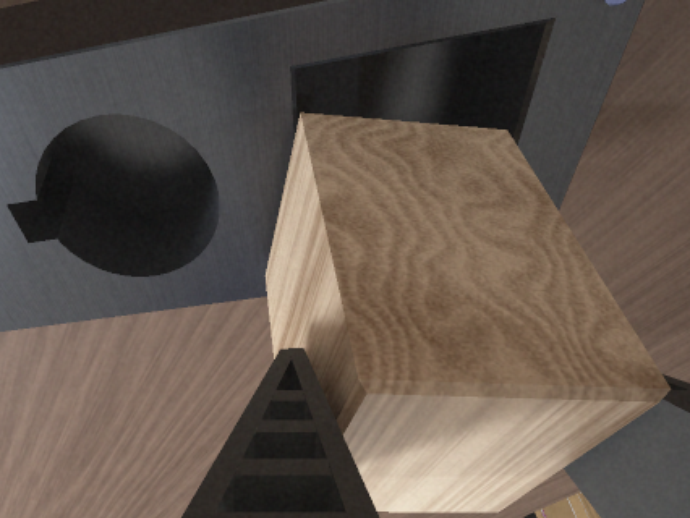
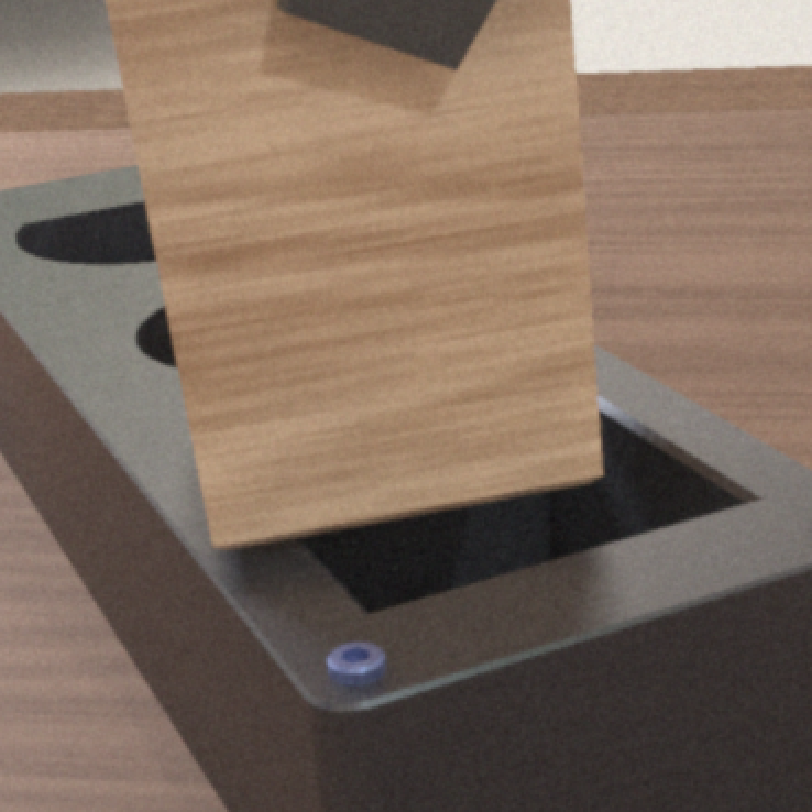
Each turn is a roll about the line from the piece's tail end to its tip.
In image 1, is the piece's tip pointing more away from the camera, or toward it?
Away
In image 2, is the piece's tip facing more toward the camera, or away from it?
Away
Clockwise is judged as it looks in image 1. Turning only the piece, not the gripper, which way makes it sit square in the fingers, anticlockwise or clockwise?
Anticlockwise
